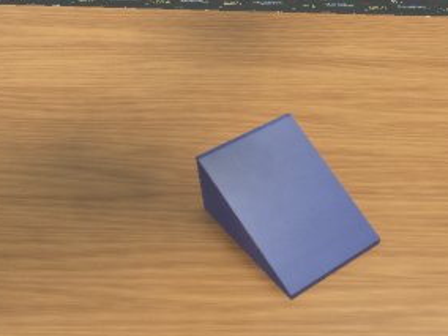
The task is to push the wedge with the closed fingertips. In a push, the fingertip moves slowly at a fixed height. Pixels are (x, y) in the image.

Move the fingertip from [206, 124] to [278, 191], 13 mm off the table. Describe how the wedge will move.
It slides along with almost no turn.
